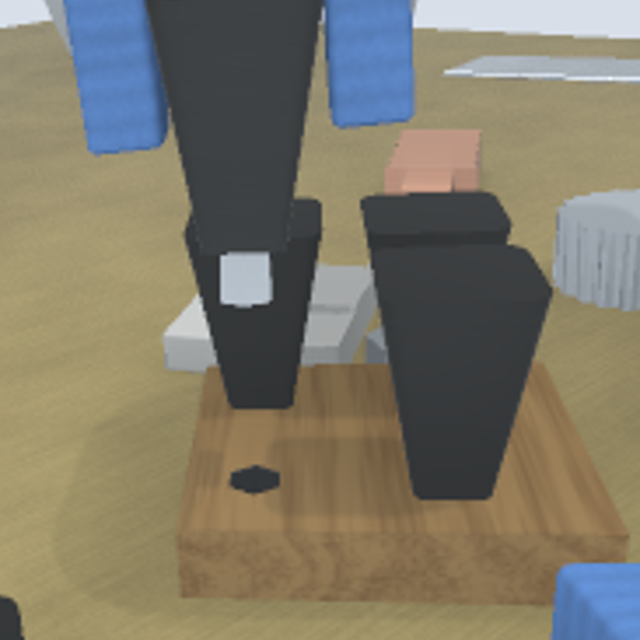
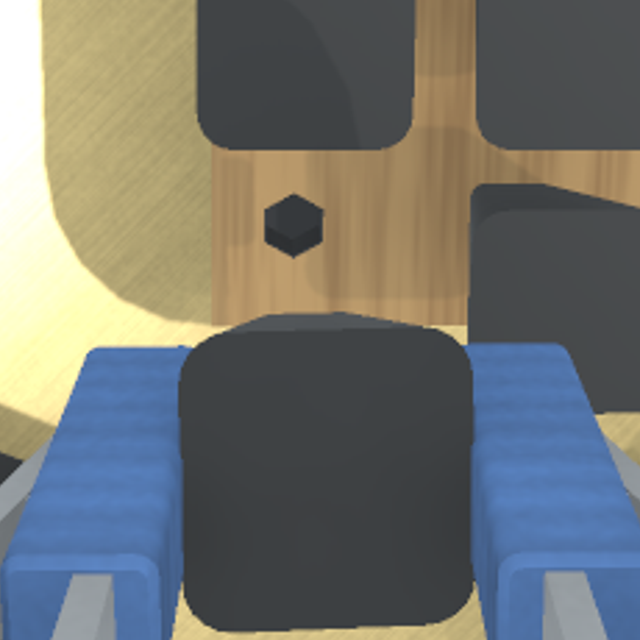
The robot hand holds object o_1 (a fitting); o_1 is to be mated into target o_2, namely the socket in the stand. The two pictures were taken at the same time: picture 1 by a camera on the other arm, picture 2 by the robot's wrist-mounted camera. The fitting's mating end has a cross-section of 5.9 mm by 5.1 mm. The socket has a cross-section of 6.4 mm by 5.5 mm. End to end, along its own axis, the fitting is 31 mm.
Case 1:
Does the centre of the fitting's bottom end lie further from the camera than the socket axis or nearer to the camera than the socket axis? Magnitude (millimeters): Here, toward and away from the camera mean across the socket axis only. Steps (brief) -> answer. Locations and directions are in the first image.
The first image: leading end at (246, 300), socket at (254, 479)
The second image: leading end at (305, 351), socket at (293, 225)
Let g be the gap along the axis, d the offset away from the first image's camera, and s the offset to the right in the first image
s ≈ 0.0 mm
In the first image it looks 18.6 mm out along the axis: 0.86 g + 0.51 d = 18.6
In the second image it looks 10.1 mm out along the axis: 0.29 g - 0.96 d + 0.05 s = 10.1
Solving: g = 23.6 mm, d = -3.4 mm
=> nearer, 3.4 mm
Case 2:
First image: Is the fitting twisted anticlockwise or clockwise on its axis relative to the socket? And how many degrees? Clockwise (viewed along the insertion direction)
anticlockwise, 1°
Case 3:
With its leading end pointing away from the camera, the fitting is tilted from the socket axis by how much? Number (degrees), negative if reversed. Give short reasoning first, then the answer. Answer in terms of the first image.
If it were straight, the fitting would be seen about 69° from end-on
It's seen about 77° from end-on
Its back end leans 77 - 69 = 8° further from the camera, so its leading end points nearer to the camera
=> -8
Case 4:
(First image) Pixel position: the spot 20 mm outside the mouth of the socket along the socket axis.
(247, 320)
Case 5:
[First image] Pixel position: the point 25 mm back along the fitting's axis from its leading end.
(238, 53)
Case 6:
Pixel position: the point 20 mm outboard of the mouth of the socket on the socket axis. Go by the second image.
(301, 294)
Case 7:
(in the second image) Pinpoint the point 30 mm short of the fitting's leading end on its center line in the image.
(327, 476)
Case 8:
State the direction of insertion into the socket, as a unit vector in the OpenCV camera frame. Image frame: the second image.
[-0.05, -0.15, 0.99]
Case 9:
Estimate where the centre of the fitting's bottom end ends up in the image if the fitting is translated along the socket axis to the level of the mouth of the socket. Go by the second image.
(295, 259)
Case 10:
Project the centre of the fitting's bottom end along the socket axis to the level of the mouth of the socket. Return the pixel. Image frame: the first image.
(255, 495)
